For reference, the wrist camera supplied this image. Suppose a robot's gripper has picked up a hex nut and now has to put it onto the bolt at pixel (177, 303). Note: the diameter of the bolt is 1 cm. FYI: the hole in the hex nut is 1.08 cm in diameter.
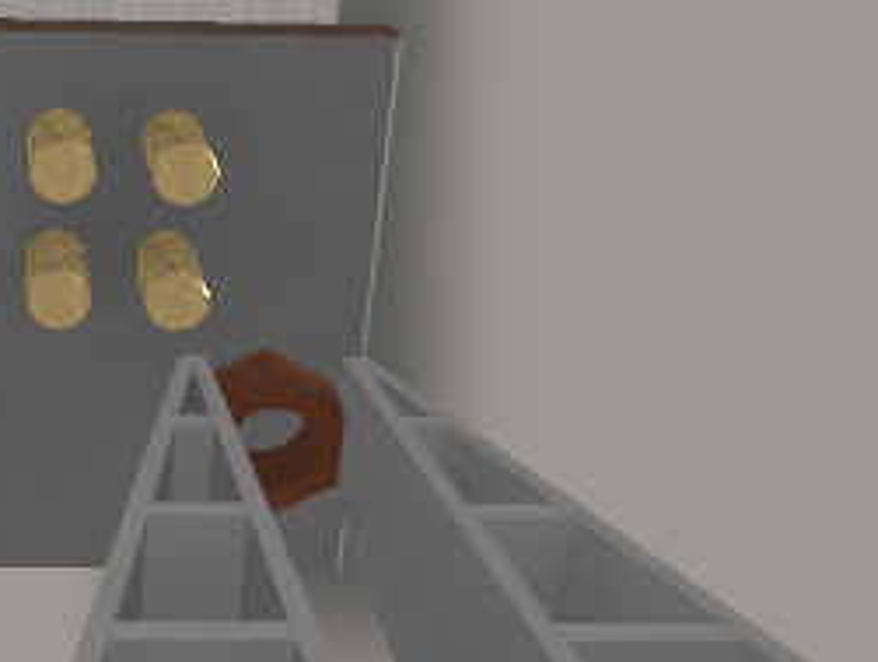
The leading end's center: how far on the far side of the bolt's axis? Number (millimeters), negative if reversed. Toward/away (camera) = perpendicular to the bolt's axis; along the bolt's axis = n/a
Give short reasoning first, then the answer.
Leading end at (261, 412), bolt at (177, 303)
Gap along the axis ≈ 40.6 mm
Pushed straight on, it lands at (214, 279)
Its miss has a component of 11.3 px closer to the camera
Scale that way ≈ 6.0 px/mm
Offset = 11.3 / 6.0 = 1.9 mm
Answer: -1.9
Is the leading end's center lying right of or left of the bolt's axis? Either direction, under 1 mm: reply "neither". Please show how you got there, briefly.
Leading end at (261, 412), bolt at (177, 303)
Gap along the axis ≈ 40.6 mm
Pushed straight on, it lands at (214, 279)
Its miss has a component of 41.9 px right
Scale that way ≈ 6.62 px/mm
Offset = 41.9 / 6.62 = 6.3 mm
Answer: Right
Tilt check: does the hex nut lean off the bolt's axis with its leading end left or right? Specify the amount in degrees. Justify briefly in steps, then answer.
Leading end at (261, 412)
10 mm back along its center line: (275, 457)
If it were straight, that would be at (277, 454)
The difference has a component of 2.6 px left
At about 8.69 px/mm, that's 2.6 / 8.69 = 0.3 mm
Its rear end leans asin(0.3 / 10) = 2° that way, so its leading end points right
Answer: Right, 2°
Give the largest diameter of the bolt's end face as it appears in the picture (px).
63 px
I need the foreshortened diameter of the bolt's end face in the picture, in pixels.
57 px
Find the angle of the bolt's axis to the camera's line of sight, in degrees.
25°
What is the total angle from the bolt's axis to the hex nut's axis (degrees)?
2°
